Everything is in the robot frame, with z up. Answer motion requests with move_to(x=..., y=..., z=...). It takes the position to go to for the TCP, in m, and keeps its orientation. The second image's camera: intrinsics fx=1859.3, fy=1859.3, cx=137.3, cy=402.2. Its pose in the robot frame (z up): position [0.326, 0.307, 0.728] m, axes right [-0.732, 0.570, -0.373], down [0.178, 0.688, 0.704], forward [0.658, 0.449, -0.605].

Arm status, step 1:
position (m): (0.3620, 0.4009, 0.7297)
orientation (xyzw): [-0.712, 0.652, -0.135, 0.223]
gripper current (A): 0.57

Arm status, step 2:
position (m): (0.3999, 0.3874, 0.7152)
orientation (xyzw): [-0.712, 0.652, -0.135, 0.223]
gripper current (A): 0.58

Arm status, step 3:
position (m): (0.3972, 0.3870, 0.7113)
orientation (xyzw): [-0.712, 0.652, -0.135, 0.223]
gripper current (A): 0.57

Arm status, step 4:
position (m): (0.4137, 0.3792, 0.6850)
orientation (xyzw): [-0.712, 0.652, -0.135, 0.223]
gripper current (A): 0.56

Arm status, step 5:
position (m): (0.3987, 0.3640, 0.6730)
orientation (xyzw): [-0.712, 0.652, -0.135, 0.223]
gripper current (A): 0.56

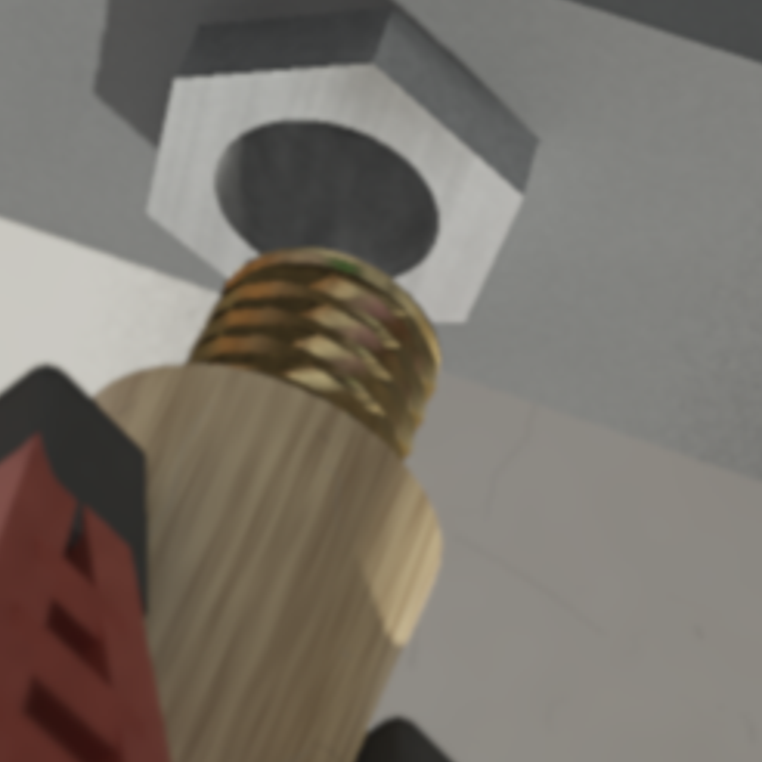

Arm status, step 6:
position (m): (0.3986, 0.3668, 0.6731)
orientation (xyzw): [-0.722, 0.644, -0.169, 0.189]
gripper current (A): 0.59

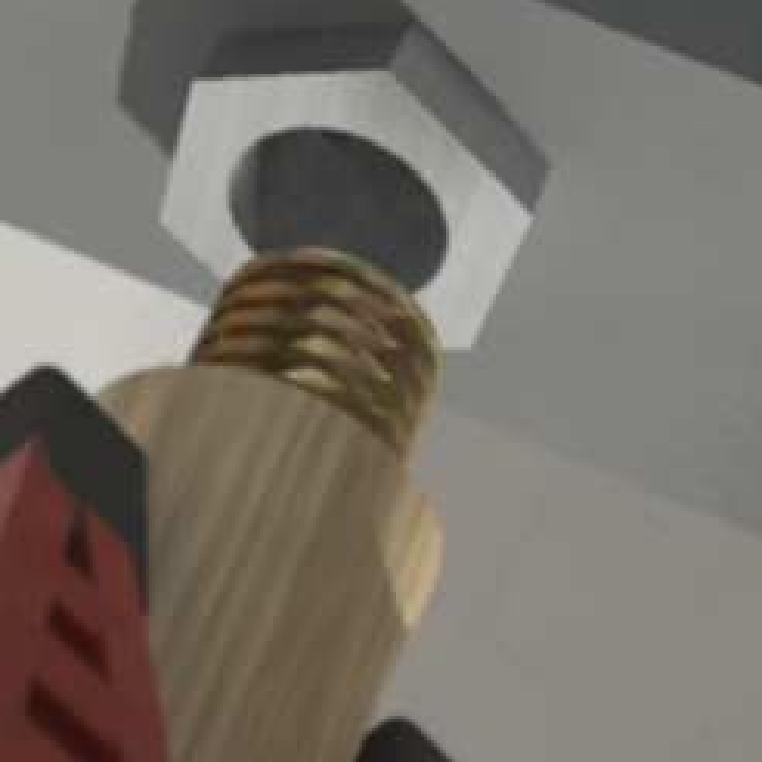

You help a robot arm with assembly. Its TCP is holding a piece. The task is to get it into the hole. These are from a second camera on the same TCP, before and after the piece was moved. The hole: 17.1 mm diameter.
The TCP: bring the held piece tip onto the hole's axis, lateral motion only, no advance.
move_to(x=0.4040, y=0.3673, z=0.6731)
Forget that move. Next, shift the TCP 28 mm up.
move_to(x=0.3986, y=0.3668, z=0.7011)
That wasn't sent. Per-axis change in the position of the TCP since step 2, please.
(-0.0013, -0.0206, -0.0421)
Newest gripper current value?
0.59 A
